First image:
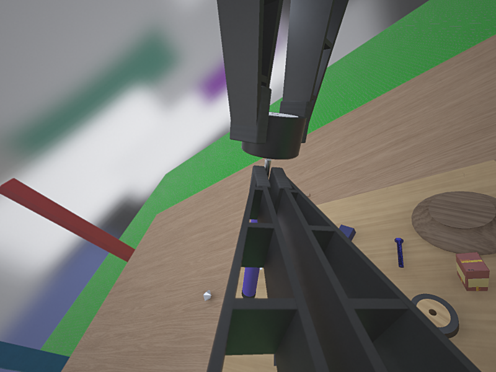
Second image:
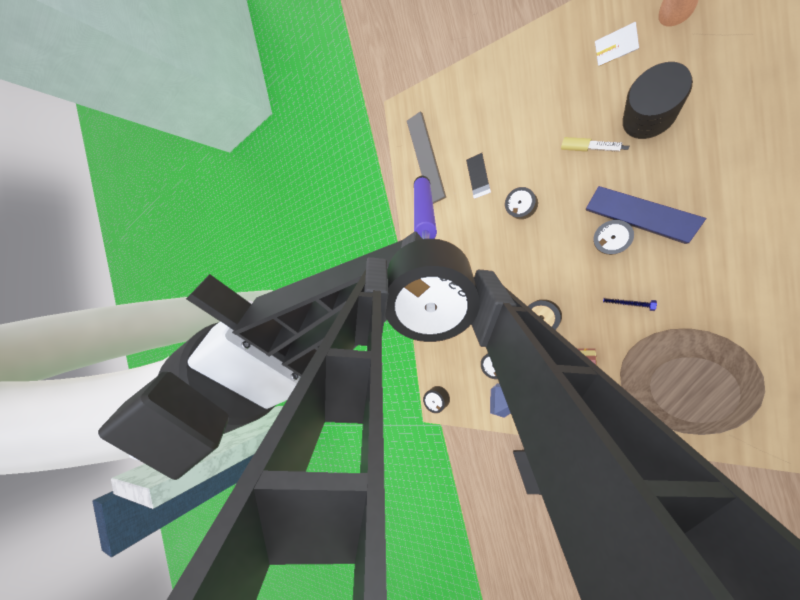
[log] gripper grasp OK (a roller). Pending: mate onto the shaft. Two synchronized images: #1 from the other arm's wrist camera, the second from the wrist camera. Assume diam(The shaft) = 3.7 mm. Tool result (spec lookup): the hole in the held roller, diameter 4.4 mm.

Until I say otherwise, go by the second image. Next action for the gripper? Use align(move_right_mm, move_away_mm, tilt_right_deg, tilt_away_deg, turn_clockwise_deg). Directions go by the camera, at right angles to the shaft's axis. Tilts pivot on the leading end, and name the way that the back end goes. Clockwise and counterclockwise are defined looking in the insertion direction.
align(-0.1, 0.1, 0, 0, 0)
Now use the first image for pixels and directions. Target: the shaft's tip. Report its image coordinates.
(268, 159)
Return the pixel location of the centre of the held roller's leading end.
(269, 151)
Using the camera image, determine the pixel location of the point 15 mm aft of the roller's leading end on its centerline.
(273, 123)
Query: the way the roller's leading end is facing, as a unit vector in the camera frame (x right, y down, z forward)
[-0.10, 0.90, 0.42]
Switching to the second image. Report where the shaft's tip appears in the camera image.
(428, 269)
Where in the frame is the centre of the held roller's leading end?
(428, 275)
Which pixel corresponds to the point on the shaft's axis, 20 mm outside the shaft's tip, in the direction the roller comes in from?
(430, 299)
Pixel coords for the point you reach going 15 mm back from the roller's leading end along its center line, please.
(430, 298)
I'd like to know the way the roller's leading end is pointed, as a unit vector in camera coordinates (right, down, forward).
[0.04, -0.60, 0.80]
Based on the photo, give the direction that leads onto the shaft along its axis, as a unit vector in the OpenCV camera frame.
[0.04, -0.60, 0.80]
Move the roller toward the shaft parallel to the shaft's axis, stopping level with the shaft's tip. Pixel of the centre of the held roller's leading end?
(428, 269)
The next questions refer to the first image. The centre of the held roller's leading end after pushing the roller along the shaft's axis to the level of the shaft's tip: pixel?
(268, 159)
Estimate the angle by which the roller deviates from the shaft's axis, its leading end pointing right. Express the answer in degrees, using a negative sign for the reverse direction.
0
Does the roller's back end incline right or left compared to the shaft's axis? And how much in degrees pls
0°
